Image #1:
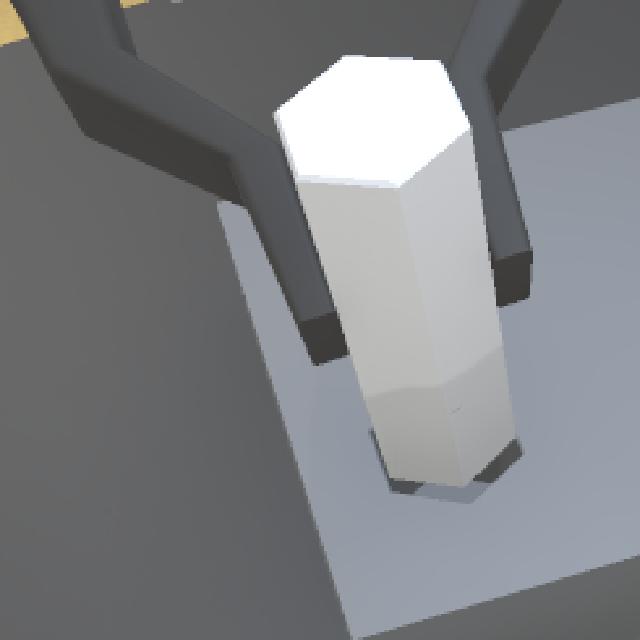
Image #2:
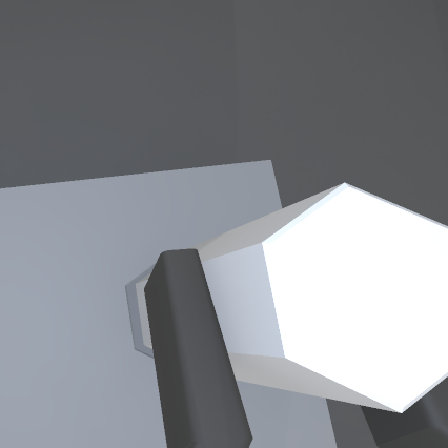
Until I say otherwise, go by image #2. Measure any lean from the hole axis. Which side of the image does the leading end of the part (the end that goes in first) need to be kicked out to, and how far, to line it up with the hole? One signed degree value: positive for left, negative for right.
-4.7°
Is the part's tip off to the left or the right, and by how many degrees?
The left, 4.7°
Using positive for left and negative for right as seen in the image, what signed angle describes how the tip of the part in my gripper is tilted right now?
4.7°
